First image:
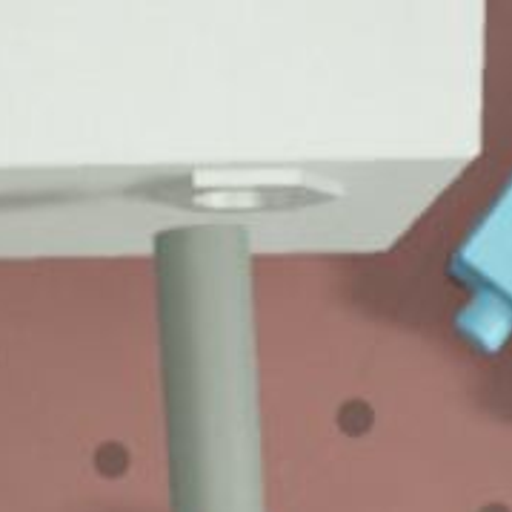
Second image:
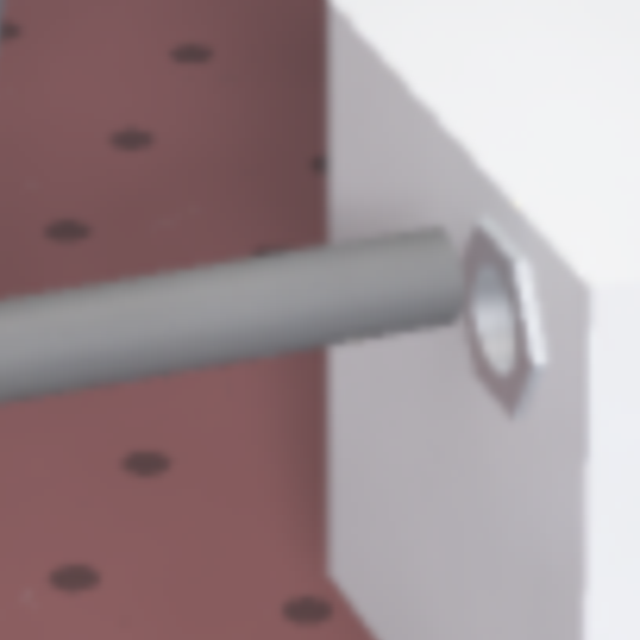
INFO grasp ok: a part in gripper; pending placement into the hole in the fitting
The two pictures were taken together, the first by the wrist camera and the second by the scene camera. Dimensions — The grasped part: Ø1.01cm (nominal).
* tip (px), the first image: (200, 232)
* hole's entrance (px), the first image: (245, 199)
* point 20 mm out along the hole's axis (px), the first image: (246, 392)
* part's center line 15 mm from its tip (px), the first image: (209, 379)
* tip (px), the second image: (443, 276)
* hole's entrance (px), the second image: (494, 319)
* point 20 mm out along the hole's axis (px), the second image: (311, 352)
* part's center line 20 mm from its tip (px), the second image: (264, 307)
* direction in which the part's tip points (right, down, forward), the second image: [0.90, -0.18, 0.41]
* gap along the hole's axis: 3.7 mm
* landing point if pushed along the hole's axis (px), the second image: (477, 270)
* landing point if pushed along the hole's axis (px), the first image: (199, 195)
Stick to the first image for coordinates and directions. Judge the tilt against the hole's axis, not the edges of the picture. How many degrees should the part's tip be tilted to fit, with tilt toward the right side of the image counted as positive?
3°
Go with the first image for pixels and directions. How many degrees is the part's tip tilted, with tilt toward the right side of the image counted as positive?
-3°
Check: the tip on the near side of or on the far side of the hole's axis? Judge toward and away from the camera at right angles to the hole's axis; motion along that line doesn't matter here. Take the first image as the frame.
near side
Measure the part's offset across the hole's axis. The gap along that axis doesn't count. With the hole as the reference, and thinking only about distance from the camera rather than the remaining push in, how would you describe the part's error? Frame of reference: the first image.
Closer to the camera than the target
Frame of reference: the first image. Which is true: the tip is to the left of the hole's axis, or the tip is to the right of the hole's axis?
left
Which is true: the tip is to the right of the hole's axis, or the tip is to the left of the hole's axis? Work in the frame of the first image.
left
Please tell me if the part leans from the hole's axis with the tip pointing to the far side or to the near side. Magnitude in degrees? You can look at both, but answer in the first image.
2 degrees to the far side
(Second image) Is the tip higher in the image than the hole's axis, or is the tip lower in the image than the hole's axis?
higher
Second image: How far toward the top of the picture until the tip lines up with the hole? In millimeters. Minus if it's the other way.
-5.3
